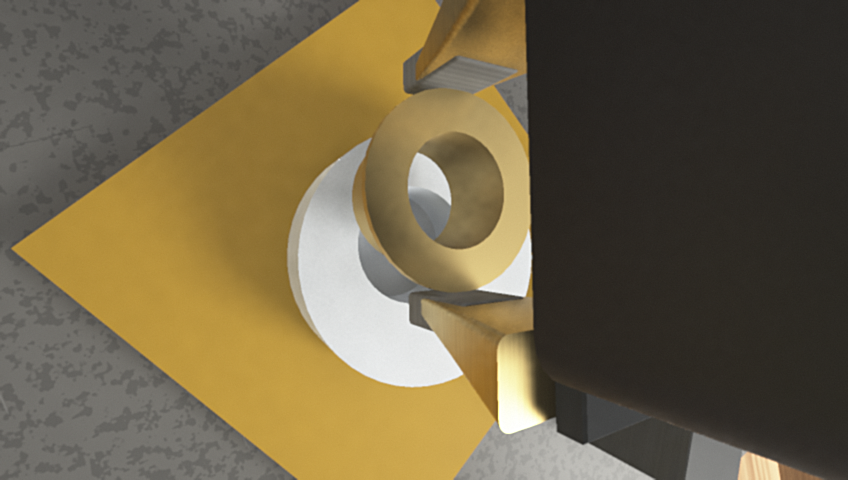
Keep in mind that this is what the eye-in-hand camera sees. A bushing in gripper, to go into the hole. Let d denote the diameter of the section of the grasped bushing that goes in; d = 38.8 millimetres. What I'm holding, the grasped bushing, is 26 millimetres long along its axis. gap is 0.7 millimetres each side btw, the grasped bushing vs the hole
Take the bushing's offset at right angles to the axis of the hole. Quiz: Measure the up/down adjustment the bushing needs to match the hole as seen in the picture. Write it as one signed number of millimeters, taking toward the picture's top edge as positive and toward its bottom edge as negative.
-14.7 mm
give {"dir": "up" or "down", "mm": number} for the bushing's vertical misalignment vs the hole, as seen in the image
{"dir": "up", "mm": 14.7}
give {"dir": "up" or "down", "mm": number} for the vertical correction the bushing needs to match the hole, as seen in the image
{"dir": "down", "mm": 14.7}
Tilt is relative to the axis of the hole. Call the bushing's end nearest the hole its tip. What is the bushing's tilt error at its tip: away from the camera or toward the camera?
The tip is off by 5° toward the camera.
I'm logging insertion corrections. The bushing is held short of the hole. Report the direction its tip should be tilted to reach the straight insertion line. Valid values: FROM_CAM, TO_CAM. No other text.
FROM_CAM
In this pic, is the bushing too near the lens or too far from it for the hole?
Too near
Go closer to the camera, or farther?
Farther.
